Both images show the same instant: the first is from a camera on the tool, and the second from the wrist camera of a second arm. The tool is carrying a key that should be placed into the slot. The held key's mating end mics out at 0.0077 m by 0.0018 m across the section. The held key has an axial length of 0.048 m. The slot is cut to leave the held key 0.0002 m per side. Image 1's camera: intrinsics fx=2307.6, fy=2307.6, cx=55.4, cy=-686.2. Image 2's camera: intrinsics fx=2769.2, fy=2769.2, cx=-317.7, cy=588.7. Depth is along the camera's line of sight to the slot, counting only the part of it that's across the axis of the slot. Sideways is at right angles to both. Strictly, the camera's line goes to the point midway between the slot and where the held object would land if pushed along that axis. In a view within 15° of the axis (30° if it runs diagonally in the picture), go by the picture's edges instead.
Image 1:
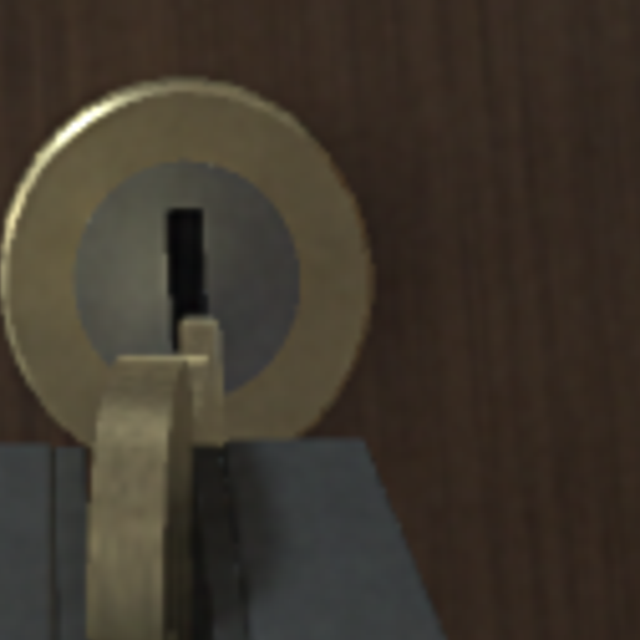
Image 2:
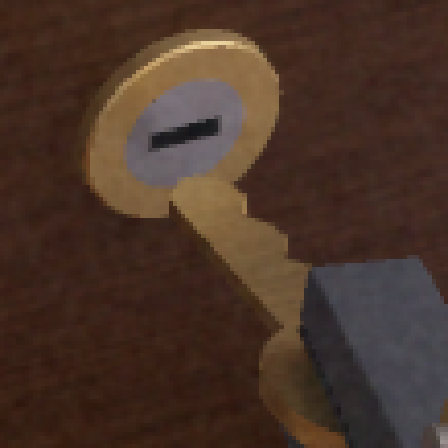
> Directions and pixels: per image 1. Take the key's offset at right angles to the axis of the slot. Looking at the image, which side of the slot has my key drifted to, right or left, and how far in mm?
Right, 1 mm
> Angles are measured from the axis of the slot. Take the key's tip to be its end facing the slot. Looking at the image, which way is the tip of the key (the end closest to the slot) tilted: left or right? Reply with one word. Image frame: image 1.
right
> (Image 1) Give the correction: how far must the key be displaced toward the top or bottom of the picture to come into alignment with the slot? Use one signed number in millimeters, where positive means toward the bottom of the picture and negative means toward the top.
-3 mm
